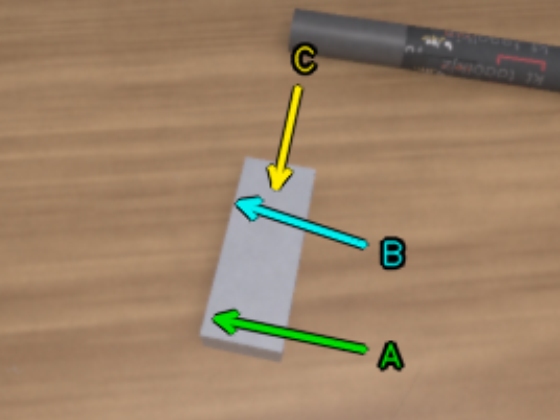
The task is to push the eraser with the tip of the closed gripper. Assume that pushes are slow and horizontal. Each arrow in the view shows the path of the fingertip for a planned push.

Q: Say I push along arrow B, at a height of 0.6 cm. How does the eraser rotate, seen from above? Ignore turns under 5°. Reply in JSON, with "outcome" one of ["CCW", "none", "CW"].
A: {"outcome": "CCW"}
